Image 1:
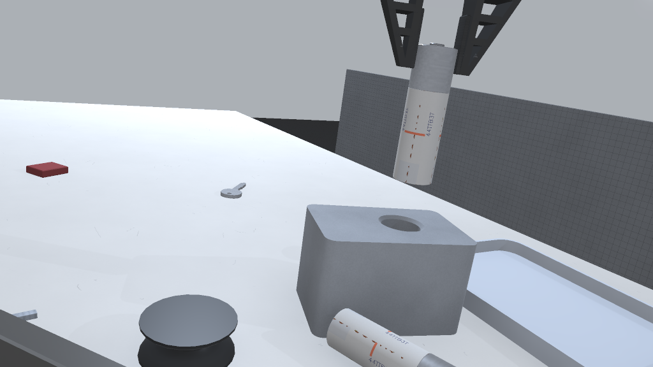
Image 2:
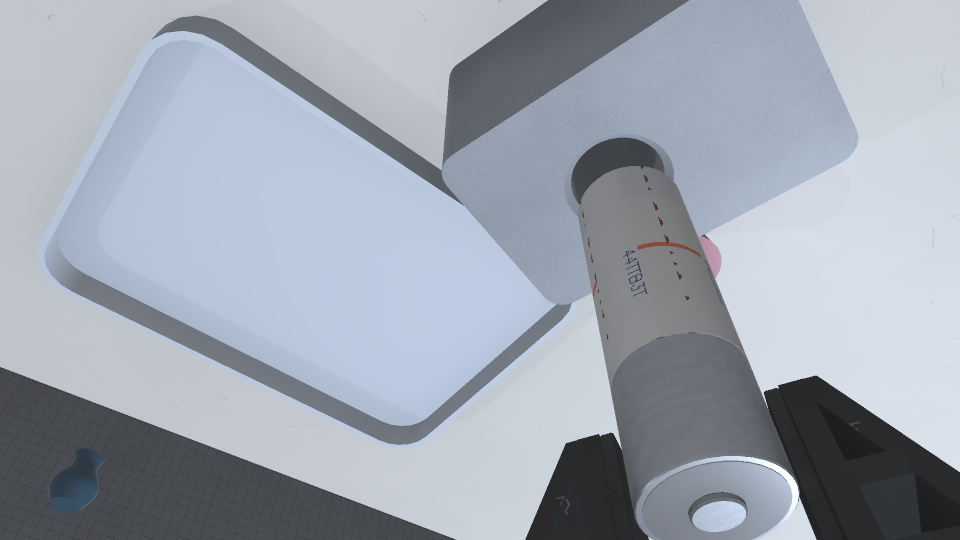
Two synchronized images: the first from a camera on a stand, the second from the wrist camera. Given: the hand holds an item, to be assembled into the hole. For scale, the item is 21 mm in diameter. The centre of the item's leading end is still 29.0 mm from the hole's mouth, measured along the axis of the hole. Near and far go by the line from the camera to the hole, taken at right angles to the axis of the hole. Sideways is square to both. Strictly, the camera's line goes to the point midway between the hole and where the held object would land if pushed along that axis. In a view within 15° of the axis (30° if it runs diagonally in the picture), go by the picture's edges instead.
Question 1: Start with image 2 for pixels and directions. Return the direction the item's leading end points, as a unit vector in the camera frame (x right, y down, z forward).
[0.00, -0.61, 0.79]

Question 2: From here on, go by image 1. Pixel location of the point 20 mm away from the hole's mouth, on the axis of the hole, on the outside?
(407, 190)

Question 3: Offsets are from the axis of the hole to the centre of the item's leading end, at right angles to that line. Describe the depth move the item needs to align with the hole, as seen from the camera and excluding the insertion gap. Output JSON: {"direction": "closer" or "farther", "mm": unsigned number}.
{"direction": "farther", "mm": 12}

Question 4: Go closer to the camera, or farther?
Farther.

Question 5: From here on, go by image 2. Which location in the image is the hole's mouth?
(618, 183)

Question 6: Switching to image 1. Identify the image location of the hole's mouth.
(401, 222)

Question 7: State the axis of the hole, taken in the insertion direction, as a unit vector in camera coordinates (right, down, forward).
[-0.13, 0.96, 0.26]

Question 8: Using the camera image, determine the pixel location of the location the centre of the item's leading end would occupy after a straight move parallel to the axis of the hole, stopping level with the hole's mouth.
(402, 229)

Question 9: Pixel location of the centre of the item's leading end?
(411, 179)

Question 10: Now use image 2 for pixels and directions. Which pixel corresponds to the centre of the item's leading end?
(629, 209)

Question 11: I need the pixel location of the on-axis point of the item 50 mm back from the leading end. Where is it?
(682, 392)

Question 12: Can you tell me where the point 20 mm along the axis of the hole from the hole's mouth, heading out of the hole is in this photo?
(632, 230)

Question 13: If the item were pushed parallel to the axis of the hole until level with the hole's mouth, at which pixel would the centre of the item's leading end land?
(609, 142)

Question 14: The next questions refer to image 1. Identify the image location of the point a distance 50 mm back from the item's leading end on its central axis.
(429, 86)
